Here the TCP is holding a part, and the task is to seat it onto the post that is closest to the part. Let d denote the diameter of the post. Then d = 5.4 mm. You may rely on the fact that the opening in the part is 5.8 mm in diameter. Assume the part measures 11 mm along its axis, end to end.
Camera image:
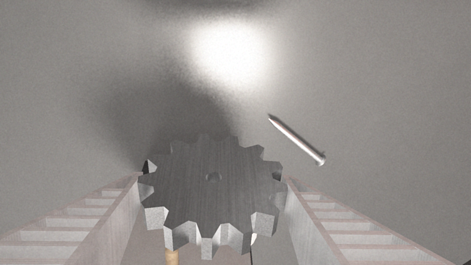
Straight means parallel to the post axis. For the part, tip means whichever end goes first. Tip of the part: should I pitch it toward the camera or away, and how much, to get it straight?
Toward, 8°
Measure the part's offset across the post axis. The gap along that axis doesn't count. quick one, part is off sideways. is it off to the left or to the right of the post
to the right
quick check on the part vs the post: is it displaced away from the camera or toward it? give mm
away from the camera, 1.4 mm
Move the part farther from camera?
No
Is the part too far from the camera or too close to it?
Too far from the camera, by 1.4 mm.
